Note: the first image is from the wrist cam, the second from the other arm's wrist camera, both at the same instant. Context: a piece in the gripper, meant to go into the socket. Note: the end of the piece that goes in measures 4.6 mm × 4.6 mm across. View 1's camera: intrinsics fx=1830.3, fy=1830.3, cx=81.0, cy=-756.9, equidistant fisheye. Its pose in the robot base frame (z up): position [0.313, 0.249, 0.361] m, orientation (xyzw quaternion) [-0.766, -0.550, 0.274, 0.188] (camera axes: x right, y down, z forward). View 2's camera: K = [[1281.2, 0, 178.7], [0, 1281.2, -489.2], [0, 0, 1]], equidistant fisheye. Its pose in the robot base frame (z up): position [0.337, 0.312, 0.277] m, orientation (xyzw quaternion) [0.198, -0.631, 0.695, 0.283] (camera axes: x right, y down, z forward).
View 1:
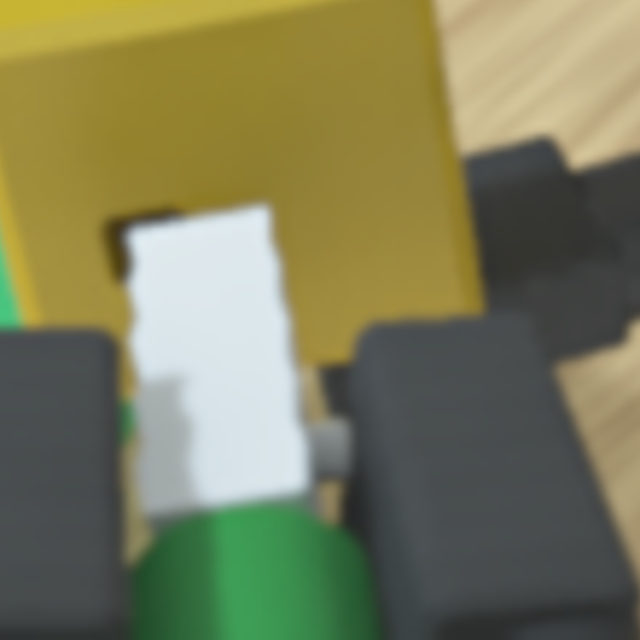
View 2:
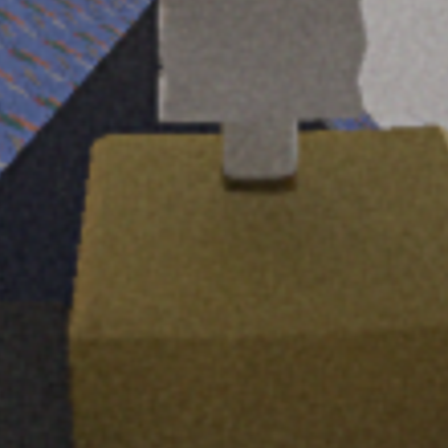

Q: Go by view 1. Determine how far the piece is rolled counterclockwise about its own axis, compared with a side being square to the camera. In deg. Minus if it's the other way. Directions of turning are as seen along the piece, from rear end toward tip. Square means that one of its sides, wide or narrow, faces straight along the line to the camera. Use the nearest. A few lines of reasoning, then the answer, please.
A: Across its tip, its midline runs from (172, 275) to (255, 260)
Square to the camera, that would run from (172, 272) to (256, 263)
So it's rolled about 5° counterclockwise
Answer: 5
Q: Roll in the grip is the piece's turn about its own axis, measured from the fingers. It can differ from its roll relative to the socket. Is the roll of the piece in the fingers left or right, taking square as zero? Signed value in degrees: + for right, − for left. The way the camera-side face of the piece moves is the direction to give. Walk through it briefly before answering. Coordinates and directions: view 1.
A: Across its tip, its midline runs from (172, 275) to (255, 260)
Square in the fingers, that would run from (171, 268) to (256, 267)
So it's rolled about 12° left
Answer: -12
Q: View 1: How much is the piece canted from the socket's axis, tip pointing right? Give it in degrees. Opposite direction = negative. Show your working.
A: Tip at (214, 268)
20 mm back along its center line: (237, 498)
If it were straight, that would be at (240, 498)
The difference has a component of 2.9 px left
At about 22.45 px/mm, that's 2.9 / 22.45 = 0.1 mm
Its rear end leans asin(0.1 / 20) = 0° that way
Answer: 0
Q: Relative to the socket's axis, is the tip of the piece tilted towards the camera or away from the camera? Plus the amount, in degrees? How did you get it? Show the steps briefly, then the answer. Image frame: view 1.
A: Tip at (214, 268)
20 mm back along its center line: (237, 498)
If it were straight, that would be at (240, 498)
The difference has a component of 0.1 px away from the camera
At about 15.61 px/mm, that's 0.1 / 15.61 = 0.0 mm
Its rear end leans asin(0.0 / 20) = 0° that way
Answer: 0°
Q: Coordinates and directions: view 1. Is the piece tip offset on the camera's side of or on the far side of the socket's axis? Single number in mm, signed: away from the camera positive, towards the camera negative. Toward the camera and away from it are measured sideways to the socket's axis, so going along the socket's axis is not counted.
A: -0.1
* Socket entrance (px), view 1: (149, 248)
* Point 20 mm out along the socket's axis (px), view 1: (161, 468)
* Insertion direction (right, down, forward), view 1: [0.00, -0.03, 1.00]
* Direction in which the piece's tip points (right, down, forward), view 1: [0.01, -0.03, 1.00]
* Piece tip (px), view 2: (258, 162)
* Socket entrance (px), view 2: (258, 176)
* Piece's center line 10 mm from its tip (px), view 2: (259, 20)
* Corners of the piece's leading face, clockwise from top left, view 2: (221, 148), (290, 146), (297, 176), (224, 178)
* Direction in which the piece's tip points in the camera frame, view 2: [0.01, 1.00, -0.05]
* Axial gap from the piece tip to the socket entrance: 2.8 mm
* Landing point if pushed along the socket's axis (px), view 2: (257, 199)
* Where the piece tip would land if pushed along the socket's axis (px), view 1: (211, 241)
